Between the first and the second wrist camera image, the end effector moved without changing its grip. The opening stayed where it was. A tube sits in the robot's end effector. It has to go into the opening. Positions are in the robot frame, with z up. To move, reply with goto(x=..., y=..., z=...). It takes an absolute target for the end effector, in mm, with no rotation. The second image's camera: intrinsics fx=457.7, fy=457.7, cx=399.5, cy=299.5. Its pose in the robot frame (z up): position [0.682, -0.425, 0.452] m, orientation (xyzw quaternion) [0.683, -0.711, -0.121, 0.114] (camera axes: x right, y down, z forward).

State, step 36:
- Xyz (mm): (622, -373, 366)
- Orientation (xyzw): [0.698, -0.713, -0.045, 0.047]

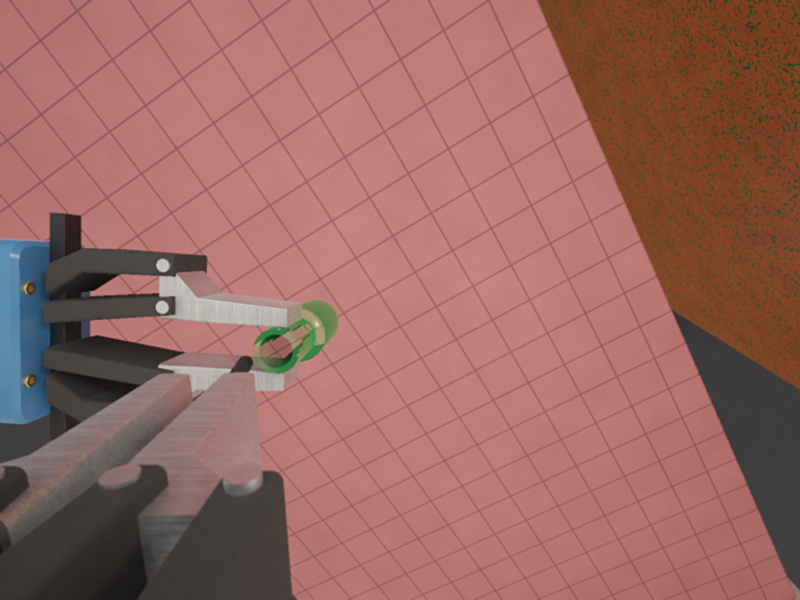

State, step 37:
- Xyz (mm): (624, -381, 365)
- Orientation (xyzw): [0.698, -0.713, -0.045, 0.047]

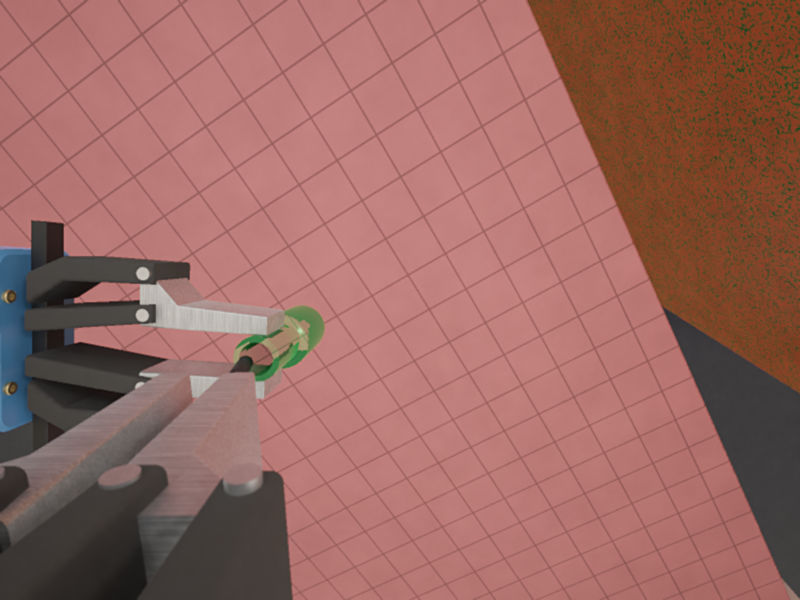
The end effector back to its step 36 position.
goto(x=622, y=-373, z=366)
